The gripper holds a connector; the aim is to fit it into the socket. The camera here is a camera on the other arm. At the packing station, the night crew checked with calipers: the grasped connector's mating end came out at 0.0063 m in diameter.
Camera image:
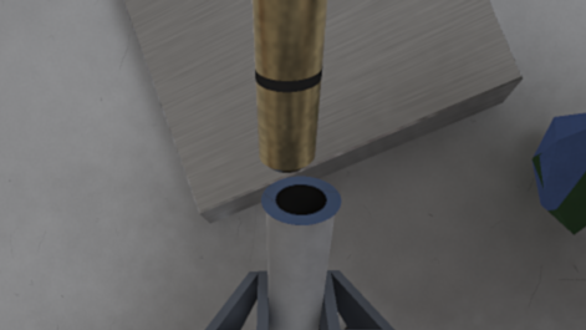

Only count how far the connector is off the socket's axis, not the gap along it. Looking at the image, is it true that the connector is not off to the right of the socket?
Yes
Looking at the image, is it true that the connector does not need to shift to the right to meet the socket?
No
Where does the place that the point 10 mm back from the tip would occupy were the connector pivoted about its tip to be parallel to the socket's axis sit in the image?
(288, 64)
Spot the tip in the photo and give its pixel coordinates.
(286, 161)
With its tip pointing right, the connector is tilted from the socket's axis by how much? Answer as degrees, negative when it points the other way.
0
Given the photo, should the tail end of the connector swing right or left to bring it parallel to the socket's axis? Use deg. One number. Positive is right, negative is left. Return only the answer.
0
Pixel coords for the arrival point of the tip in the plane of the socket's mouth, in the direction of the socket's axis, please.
(285, 214)
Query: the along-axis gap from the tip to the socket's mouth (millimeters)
7.4
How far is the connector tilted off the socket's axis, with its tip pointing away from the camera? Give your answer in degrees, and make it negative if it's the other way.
1
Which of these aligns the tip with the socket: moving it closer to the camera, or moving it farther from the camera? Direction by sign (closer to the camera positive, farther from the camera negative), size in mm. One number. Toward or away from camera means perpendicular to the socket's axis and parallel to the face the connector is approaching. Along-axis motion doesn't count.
-3.2
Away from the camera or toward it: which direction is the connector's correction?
Away from the camera.
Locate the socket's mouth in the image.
(301, 199)
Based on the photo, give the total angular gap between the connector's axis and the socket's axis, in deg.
1
